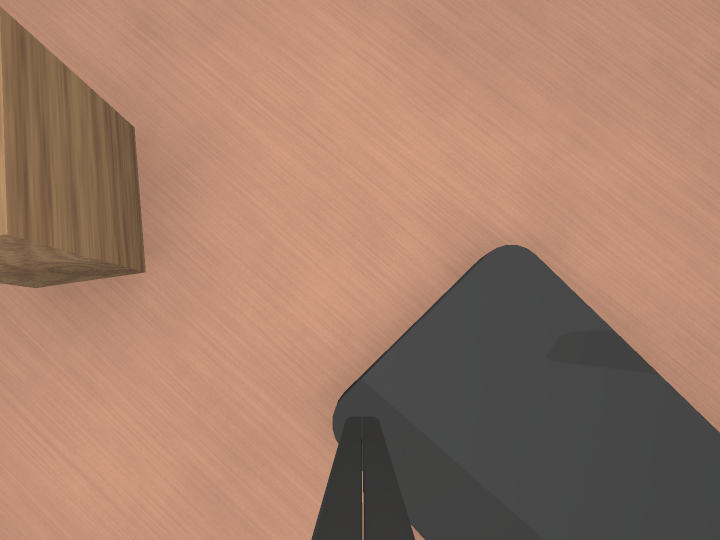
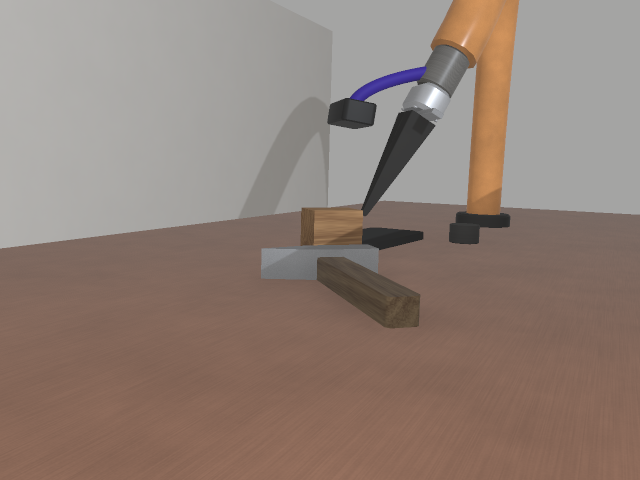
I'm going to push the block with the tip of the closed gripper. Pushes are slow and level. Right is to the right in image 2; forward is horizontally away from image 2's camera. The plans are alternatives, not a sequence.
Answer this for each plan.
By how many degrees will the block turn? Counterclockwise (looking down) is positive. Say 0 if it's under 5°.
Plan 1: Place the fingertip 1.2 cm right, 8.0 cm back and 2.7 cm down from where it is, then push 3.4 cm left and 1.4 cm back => 0
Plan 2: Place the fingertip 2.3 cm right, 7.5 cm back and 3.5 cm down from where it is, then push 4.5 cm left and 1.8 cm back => 0
